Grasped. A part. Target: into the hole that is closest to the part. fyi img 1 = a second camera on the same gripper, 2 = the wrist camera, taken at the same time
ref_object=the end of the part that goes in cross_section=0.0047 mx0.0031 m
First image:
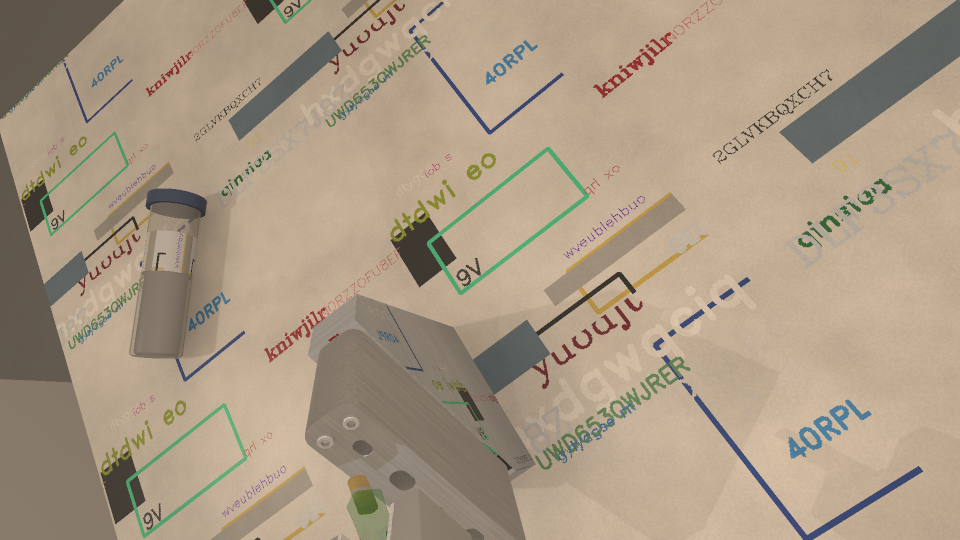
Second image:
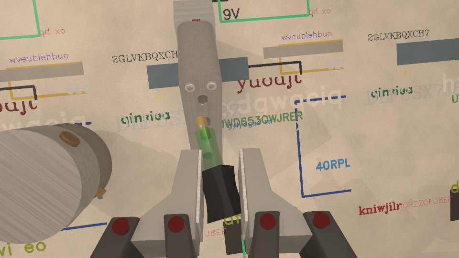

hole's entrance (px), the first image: [362, 448]
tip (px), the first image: [356, 479]
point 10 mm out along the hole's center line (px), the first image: [361, 478]
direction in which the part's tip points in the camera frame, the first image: [-0.45, -0.51, 0.74]
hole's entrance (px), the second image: [202, 99]
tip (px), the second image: [200, 117]
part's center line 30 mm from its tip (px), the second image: [221, 194]
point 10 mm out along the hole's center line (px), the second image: [204, 119]
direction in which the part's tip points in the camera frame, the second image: [-0.28, -0.91, 0.29]
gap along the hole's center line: 9.1 mm
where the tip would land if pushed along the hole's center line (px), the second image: [199, 100]
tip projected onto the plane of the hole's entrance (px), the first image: [358, 451]
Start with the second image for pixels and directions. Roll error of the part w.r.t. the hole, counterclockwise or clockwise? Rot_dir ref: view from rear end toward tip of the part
counterclockwise
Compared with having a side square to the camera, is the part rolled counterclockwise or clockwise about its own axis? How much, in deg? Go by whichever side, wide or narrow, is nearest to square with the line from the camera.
Hard to tell from this view: somewhere between 6.0° counterclockwise and 36.0° counterclockwise. I'd look again from closer, or from another side.
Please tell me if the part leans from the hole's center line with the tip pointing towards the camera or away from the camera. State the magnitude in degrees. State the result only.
towards, 17.6°
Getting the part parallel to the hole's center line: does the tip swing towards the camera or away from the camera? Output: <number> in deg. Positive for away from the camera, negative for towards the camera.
17.6
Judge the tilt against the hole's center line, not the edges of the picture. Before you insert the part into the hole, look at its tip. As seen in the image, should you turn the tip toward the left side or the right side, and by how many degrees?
The right side, 9.6 degrees
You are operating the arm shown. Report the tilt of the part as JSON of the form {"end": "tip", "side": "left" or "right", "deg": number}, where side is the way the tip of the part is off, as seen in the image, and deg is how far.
{"end": "tip", "side": "left", "deg": 9.6}
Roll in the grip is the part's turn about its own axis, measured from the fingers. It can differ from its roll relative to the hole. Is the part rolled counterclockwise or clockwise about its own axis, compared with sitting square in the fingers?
counterclockwise
